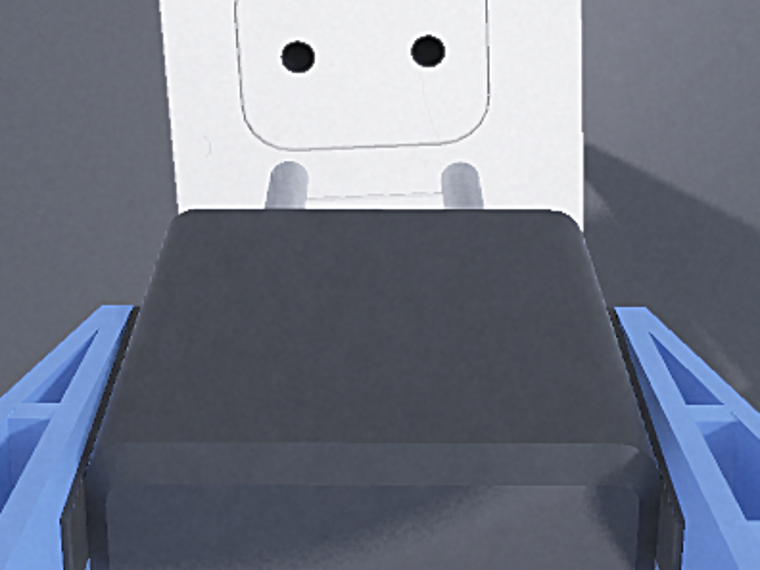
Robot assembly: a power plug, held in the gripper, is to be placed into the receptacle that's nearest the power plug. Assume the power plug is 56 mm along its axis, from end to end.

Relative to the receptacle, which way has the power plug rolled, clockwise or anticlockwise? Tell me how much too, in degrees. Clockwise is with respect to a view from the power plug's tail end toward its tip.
3° clockwise

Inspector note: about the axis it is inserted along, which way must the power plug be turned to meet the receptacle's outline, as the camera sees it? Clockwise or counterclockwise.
counterclockwise
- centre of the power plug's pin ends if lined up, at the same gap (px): [358, 181]

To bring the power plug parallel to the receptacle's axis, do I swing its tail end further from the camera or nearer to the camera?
nearer

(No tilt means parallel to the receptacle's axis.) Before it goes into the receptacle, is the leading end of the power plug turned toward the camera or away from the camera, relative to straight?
toward
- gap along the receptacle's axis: 44.0 mm
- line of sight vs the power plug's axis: 26°
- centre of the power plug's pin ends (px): [374, 177]
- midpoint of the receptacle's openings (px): [363, 54]
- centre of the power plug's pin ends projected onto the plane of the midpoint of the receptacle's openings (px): [375, 51]
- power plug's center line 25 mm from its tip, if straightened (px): [374, 290]
